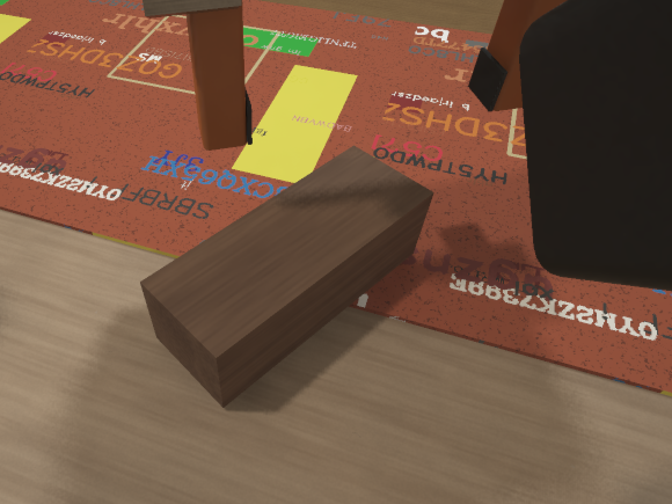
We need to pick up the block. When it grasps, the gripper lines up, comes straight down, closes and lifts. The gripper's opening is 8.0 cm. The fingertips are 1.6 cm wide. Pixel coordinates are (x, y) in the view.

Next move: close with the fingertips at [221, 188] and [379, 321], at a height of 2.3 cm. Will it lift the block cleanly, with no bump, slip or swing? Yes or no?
Yes
